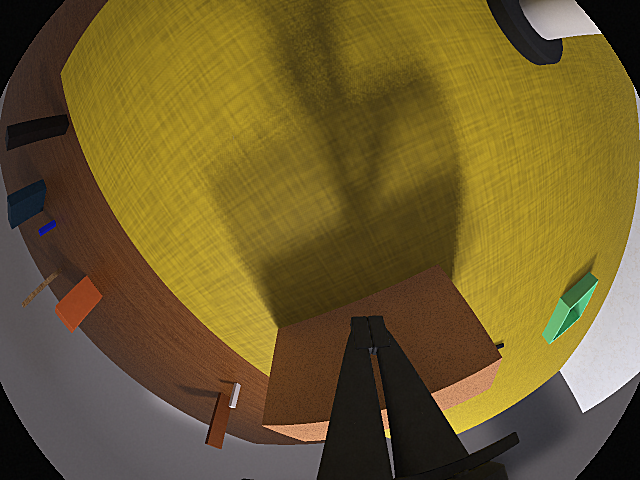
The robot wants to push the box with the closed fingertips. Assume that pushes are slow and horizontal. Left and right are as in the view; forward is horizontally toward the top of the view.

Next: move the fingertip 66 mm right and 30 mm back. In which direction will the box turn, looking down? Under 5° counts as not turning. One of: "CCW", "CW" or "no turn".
CW

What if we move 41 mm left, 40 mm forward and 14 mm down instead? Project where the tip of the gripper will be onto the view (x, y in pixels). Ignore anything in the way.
[289, 244]

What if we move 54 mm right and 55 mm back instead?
[422, 360]

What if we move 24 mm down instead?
[360, 292]

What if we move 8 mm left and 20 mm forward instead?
[355, 293]
